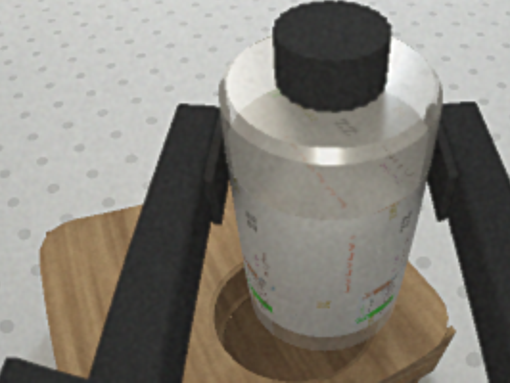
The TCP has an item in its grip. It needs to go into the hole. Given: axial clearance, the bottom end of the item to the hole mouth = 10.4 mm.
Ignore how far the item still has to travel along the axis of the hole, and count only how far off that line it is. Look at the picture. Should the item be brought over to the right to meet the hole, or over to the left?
left
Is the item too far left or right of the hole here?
right
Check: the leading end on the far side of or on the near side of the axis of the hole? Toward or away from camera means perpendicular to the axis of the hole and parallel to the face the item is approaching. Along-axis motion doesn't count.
far side
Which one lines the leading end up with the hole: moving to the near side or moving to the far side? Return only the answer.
near side
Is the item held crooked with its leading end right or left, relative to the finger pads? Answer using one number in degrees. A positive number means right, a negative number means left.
0
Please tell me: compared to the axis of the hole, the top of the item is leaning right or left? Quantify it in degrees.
0°
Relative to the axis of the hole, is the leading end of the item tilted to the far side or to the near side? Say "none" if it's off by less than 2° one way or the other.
none
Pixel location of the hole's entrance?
[293, 312]
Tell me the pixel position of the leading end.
[323, 291]
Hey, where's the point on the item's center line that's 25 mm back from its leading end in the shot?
[325, 252]
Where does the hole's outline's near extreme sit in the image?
[292, 380]
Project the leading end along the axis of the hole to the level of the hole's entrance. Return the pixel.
[323, 304]
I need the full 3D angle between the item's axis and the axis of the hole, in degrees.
0
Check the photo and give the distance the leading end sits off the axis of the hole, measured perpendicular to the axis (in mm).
10.4
